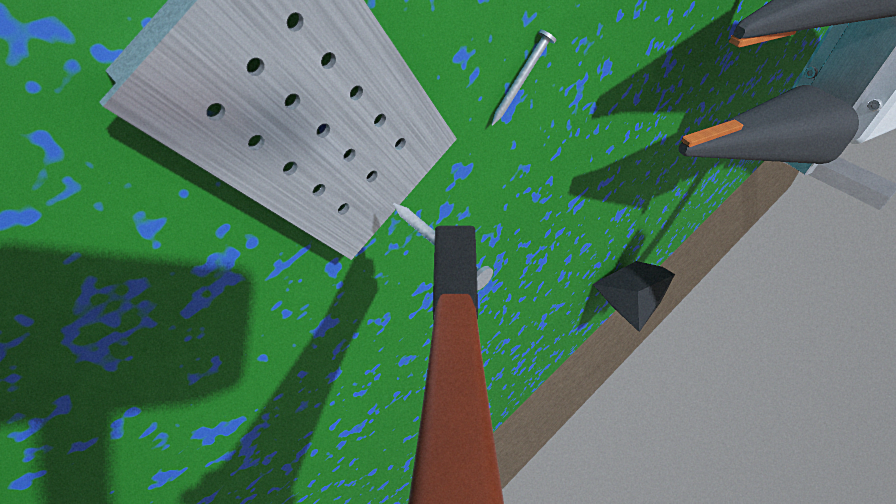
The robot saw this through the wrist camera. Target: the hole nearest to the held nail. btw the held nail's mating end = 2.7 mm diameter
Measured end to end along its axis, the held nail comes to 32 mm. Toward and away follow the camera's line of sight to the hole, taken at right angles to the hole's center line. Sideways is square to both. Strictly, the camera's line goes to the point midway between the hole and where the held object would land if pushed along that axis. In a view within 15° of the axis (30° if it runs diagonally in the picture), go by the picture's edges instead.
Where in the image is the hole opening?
[372, 176]
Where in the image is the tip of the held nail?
[393, 203]
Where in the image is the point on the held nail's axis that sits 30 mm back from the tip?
[477, 274]
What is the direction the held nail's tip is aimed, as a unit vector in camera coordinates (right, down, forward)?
[-0.66, -0.56, 0.49]
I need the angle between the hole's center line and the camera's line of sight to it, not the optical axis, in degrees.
49.3°
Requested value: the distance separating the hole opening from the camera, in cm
13.8 cm
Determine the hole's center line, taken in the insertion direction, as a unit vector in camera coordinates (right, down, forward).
[-0.66, -0.56, 0.49]
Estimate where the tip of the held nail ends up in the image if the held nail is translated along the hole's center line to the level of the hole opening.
[370, 184]
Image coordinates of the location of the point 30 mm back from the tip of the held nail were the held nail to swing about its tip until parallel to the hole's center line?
[477, 274]
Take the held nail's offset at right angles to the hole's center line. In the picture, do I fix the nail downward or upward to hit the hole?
Fix it upward in the picture.
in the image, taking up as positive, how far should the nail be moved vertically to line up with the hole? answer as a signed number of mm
+1.7 mm
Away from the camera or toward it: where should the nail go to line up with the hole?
Toward it
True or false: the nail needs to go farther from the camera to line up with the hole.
False
